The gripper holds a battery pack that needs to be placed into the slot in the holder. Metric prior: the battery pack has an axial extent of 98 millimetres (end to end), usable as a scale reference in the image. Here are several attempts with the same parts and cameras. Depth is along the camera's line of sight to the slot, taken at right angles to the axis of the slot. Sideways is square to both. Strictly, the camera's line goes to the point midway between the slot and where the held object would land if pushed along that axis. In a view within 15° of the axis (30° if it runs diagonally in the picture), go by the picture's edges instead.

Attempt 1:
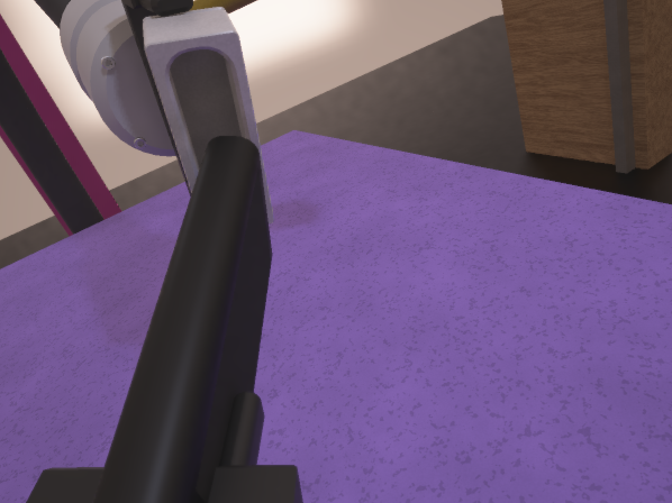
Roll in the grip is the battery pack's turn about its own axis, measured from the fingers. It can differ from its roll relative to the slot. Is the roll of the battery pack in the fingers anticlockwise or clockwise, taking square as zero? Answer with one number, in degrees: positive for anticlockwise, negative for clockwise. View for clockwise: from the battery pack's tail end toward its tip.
-4
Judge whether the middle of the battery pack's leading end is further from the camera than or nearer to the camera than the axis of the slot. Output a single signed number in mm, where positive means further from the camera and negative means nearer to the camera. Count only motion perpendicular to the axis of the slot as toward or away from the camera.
+20.1
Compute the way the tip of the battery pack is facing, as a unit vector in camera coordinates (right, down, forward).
[-0.01, -0.74, 0.67]
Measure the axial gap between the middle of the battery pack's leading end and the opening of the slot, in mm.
6.8 mm

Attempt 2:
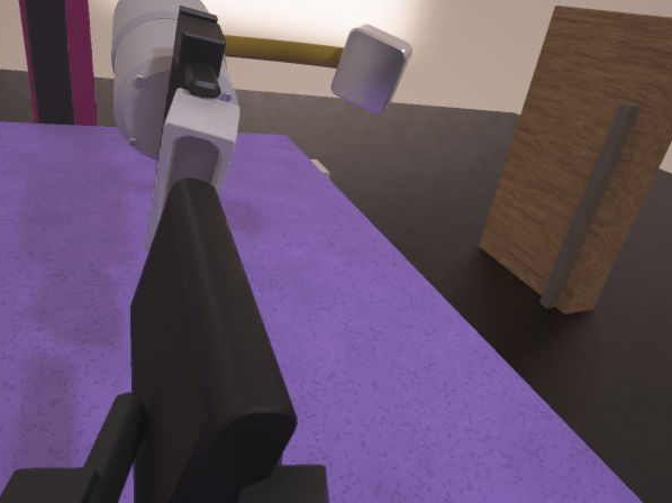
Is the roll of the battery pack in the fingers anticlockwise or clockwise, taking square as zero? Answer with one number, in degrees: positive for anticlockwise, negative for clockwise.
-29
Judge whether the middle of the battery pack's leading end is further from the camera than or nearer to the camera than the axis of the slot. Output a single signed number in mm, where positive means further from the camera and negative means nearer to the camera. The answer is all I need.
-4.3
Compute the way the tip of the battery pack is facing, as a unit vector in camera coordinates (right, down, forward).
[-0.38, -0.50, 0.78]
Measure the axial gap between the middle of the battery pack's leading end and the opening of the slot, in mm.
33.8 mm
